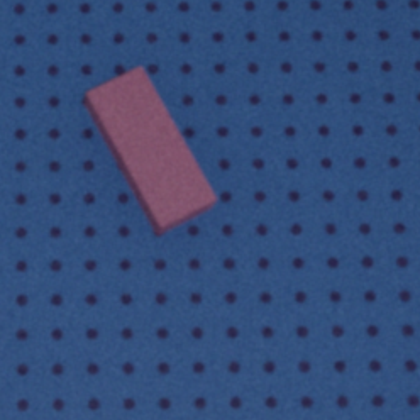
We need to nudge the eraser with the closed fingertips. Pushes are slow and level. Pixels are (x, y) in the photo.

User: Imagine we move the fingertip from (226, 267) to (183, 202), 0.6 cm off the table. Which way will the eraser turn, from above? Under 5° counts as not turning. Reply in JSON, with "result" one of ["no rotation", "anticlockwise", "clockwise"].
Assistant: {"result": "no rotation"}
